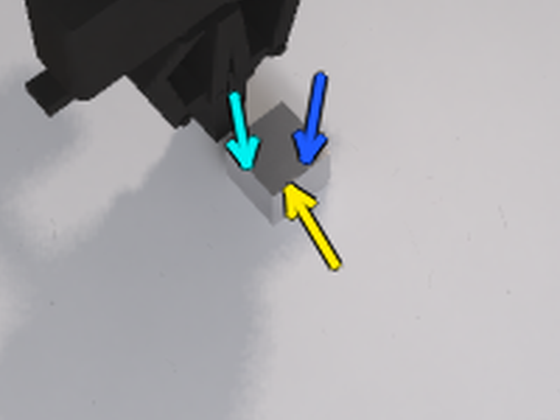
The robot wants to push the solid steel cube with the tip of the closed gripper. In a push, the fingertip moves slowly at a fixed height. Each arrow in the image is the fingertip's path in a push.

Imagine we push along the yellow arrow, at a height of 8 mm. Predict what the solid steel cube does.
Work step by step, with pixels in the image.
The push goes from (335, 264) to (290, 189).
In the image, it goes mostly up.
The center of mass is at (278, 163). Projected to the push's height, it's at (278, 170).
The push's line passes through the center of mass.
Pushing up, through the center of mass, slides it with almost no turn.
Answer: It slides along with almost no turn.
